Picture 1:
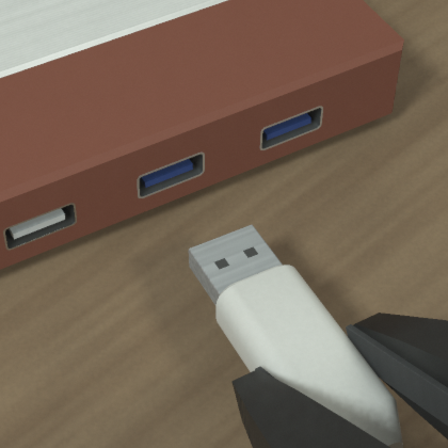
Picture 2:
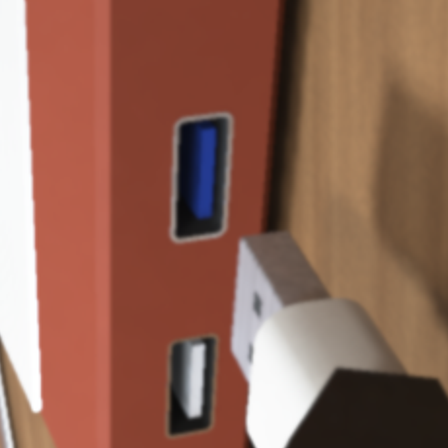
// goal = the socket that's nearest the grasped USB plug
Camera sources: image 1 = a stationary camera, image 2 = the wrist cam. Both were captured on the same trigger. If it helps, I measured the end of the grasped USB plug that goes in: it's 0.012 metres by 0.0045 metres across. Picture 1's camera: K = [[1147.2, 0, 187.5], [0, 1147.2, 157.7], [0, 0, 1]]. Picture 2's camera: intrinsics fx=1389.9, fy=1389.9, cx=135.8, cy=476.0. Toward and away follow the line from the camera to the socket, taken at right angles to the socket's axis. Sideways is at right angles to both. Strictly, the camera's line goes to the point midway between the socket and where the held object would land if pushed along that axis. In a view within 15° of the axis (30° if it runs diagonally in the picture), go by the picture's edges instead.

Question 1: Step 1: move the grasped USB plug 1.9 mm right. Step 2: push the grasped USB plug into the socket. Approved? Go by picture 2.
No. Swing the grasped USB plug's rear end 4° right, pivoting on its tip. Then make that move, and push it straight in.
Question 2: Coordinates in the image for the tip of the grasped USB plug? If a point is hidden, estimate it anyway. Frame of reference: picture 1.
(220, 244)
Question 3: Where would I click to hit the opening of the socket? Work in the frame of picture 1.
(171, 175)
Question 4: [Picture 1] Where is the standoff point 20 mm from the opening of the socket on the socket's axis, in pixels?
(226, 251)
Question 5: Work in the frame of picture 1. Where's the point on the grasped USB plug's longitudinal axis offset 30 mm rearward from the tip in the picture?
(313, 374)
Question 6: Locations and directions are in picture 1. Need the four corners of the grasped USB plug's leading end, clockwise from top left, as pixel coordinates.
(187, 248), (252, 223), (252, 241), (188, 266)
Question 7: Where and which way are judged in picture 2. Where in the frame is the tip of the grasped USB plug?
(259, 290)
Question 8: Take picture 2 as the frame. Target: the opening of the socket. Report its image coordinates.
(201, 179)
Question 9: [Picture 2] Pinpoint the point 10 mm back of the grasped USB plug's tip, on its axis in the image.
(297, 356)
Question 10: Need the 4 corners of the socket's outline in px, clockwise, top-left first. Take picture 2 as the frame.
(178, 122), (229, 115), (222, 232), (174, 239)
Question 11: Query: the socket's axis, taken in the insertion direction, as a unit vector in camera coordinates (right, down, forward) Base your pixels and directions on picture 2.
[-0.31, -0.61, 0.73]
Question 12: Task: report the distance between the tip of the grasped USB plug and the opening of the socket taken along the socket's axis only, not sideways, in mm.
19.5 mm
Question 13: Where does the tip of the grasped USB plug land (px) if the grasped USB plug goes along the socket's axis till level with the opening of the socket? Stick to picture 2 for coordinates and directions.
(184, 189)
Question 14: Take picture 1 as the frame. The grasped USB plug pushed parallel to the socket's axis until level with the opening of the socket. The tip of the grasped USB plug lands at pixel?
(166, 170)
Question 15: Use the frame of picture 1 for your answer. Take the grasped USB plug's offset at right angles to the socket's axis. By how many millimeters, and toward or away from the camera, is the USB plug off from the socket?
1.9 mm toward the camera.
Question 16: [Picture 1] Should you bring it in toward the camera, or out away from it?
Out away from it
